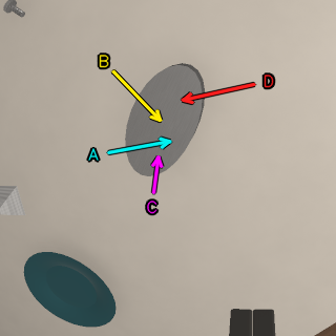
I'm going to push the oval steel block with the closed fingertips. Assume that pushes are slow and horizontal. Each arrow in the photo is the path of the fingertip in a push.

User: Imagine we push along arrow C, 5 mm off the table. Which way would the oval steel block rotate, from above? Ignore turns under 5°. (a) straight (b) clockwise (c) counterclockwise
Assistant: a

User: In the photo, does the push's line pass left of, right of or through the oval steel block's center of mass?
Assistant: Through it

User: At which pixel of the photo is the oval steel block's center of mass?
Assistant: (163, 121)

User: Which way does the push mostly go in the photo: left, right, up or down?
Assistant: up

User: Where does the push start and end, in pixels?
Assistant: From (153, 192) to (158, 157)
